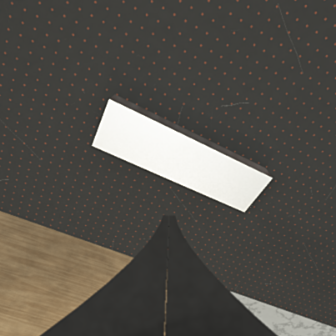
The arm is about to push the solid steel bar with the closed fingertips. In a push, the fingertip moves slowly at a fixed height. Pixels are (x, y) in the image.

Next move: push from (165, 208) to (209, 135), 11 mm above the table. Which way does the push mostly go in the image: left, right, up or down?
up

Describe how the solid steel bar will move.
It slides, and turns counterclockwise by about 35° (seen from above).
